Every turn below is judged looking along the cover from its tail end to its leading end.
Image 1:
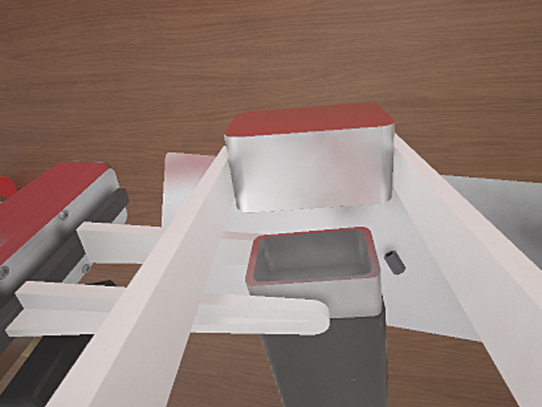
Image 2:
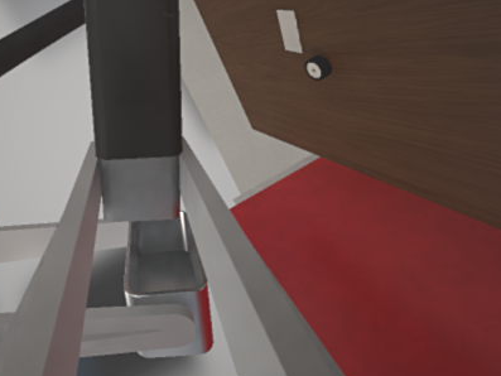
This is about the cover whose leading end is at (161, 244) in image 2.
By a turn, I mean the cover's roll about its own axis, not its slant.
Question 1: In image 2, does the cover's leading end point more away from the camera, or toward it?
toward
